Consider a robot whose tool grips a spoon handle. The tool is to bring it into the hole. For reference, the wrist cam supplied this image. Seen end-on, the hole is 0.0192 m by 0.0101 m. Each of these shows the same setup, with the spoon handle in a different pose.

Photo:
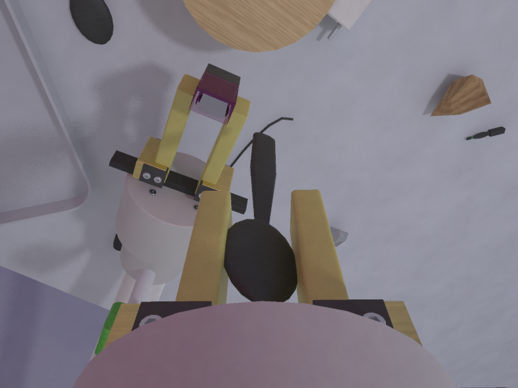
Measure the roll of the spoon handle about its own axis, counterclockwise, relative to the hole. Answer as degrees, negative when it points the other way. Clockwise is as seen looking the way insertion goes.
1
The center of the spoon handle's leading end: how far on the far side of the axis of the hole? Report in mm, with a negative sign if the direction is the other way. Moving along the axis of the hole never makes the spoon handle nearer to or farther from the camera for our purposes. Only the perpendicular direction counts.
10
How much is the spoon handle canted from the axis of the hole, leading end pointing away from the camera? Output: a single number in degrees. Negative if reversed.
0
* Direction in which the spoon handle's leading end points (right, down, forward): [0.02, -0.51, 0.86]

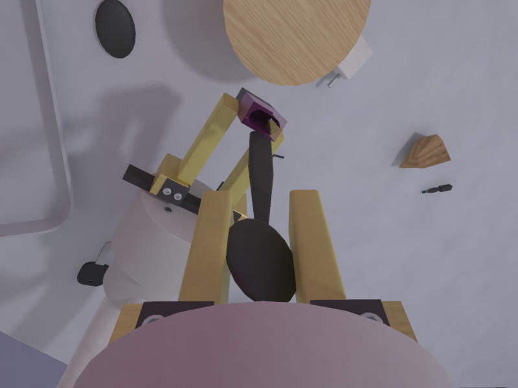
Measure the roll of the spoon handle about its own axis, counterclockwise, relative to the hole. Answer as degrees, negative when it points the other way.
4
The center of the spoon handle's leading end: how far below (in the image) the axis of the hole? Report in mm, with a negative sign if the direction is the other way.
6
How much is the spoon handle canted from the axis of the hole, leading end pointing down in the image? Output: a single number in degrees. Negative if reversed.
-8
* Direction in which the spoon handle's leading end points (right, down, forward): [0.00, -0.51, 0.86]

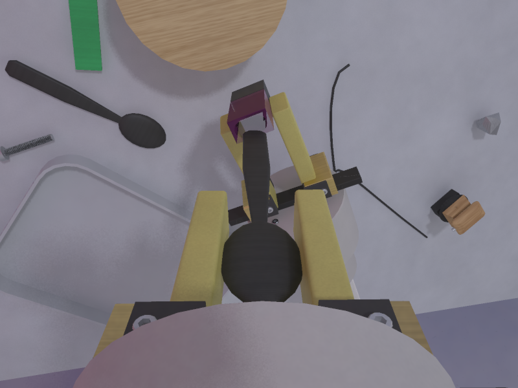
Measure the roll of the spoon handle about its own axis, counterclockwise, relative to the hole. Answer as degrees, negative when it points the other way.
-23
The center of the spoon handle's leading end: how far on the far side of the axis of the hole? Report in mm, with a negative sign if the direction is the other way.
2
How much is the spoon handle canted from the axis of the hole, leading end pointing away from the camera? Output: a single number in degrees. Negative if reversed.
-1
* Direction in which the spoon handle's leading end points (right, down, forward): [-0.03, -0.53, 0.85]
